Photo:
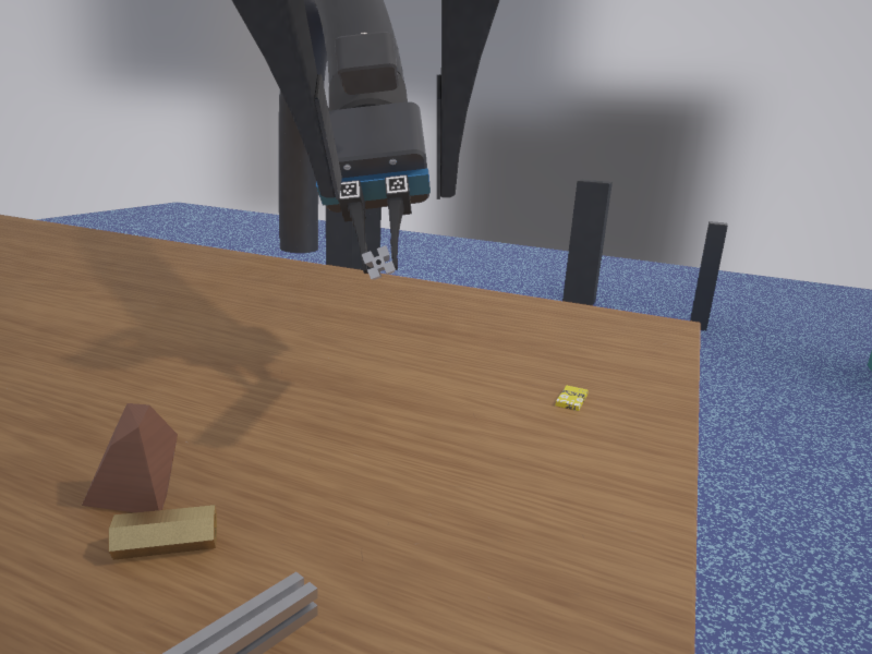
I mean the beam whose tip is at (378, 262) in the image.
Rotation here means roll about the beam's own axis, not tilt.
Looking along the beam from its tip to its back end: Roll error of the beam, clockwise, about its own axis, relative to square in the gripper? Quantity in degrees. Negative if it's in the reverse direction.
-13.9
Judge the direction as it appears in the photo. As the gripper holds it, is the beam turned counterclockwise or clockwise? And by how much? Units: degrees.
13.9° counterclockwise
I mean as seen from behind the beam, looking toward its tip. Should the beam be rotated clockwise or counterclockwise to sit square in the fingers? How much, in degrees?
13.9° counterclockwise
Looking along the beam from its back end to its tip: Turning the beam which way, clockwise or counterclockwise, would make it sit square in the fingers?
counterclockwise
